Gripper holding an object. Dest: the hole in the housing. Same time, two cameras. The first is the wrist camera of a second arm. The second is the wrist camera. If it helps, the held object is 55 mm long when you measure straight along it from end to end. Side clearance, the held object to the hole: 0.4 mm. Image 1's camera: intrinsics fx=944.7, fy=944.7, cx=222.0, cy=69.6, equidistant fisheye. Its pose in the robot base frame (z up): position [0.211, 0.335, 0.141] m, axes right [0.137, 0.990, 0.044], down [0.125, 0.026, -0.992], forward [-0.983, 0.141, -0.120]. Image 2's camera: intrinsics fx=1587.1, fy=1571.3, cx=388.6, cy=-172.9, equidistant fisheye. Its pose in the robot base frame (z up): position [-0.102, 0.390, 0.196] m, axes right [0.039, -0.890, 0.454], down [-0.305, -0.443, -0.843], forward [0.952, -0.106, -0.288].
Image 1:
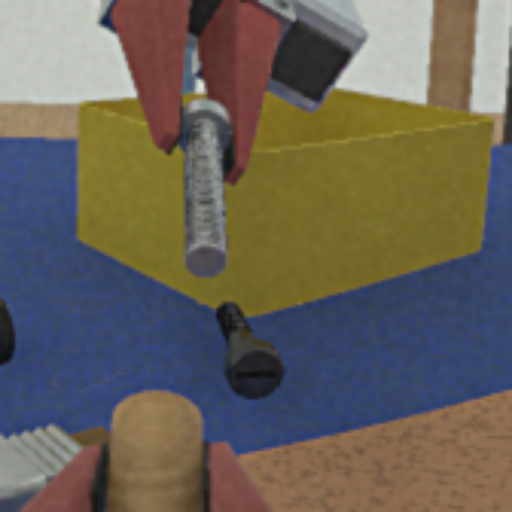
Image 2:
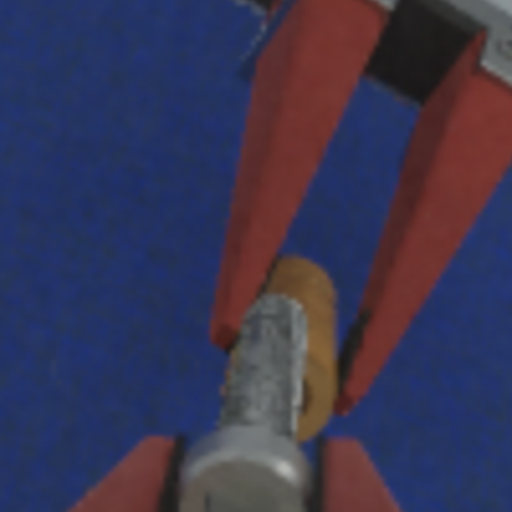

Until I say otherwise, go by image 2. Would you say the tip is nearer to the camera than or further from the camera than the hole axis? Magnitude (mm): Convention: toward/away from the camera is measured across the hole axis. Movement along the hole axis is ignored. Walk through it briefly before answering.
Image 2: tip at x=275, y=324, hole at x=278, y=396
Image 1: tip at x=205, y=261, hole at x=157, y=422
Let g be the gap along the axis, d the offset away from image 2's camera, and s the offset to the right in image 2
s ≈ -1.5 mm
In image 2 it looks -8.7 mm out along the axis: 0.36 g + 0.93 d + 0.01 s = -8.7
In image 1 it looks 28.9 mm out along the axis: 0.72 g - 0.65 d + 0.25 s = 28.9
Solving: g = 23.9 mm, d = -18.6 mm
Final answer: nearer, 18.6 mm
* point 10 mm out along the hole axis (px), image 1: x=158, y=382
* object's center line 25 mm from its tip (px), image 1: x=204, y=189
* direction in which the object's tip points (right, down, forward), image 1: [0.03, 0.41, -0.91]
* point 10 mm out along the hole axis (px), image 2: x=275, y=423
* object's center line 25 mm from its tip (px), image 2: x=262, y=397
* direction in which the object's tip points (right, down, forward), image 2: [-0.01, 0.00, 1.00]
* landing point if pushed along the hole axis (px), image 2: x=282, y=269
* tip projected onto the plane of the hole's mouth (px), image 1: x=209, y=350
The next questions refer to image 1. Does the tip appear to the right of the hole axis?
yes
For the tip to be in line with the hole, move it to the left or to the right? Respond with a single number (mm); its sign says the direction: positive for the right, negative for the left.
-8.6
